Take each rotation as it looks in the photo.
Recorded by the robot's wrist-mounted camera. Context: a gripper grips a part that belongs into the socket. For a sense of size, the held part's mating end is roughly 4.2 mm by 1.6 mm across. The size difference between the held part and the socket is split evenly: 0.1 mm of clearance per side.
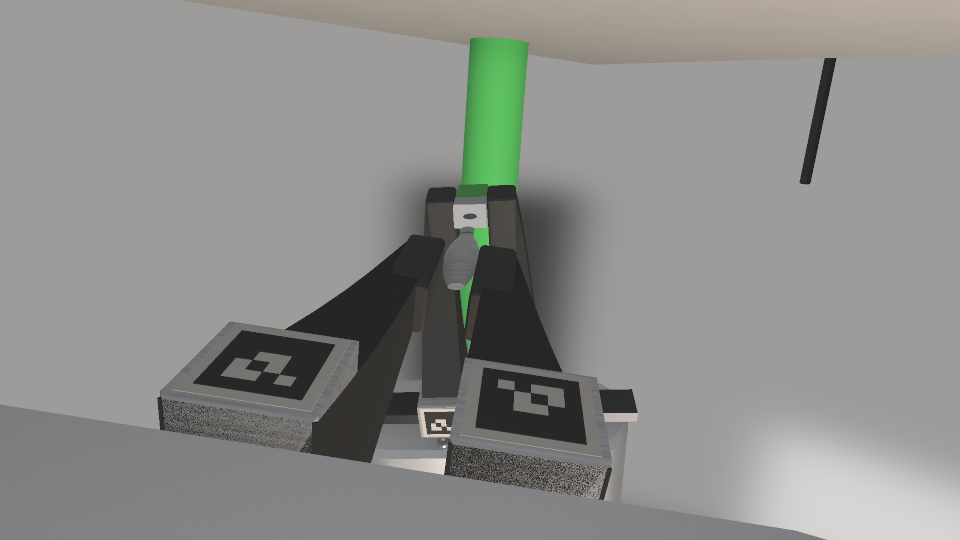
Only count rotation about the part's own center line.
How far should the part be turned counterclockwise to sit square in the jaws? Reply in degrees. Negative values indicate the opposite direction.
-10

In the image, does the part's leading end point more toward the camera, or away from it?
away
